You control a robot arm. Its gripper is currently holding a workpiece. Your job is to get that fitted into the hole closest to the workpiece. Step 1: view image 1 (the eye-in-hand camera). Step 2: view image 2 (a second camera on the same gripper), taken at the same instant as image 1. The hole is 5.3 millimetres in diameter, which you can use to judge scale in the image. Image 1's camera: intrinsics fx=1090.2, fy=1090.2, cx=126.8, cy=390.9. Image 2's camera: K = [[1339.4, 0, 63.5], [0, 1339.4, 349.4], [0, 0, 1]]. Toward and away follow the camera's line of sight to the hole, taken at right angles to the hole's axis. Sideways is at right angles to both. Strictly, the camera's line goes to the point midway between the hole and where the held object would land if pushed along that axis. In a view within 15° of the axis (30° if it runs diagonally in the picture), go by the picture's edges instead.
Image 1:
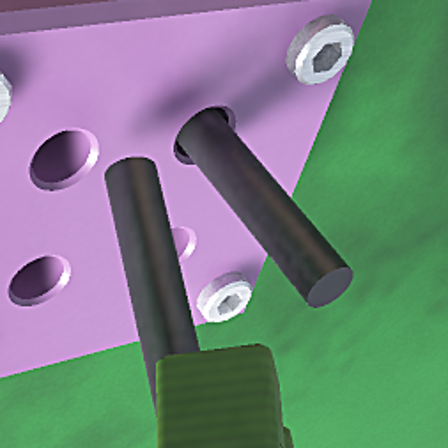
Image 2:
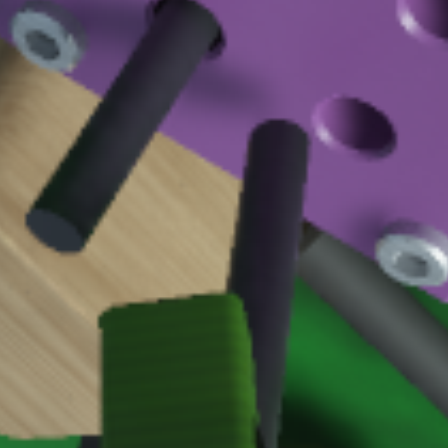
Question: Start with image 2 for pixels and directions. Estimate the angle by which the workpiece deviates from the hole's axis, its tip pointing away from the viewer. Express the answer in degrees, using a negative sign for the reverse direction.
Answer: +15

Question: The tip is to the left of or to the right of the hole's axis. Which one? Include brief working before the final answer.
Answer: Tip at (279, 143), hole at (354, 129)
Gap along the axis ≈ 3.6 mm
Pushed straight in, it lands at (300, 106)
Its miss has a component of 58.3 px to the left
Scale that way ≈ 14.48 px/mm
Offset = 58.3 / 14.48 = 4.0 mm
Answer: left

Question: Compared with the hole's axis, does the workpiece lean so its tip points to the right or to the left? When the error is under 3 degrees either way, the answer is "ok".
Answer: left
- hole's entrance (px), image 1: (64, 160)
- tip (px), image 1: (130, 172)
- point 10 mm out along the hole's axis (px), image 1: (123, 243)
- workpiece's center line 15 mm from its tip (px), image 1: (168, 341)
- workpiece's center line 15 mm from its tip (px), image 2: (257, 302)
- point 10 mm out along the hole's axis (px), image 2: (296, 236)
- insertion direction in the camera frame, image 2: [0.47, -0.78, 0.42]
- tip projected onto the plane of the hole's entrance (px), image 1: (109, 144)

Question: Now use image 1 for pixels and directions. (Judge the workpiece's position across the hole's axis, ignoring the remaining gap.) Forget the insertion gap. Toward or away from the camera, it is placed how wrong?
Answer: Too far away from the camera
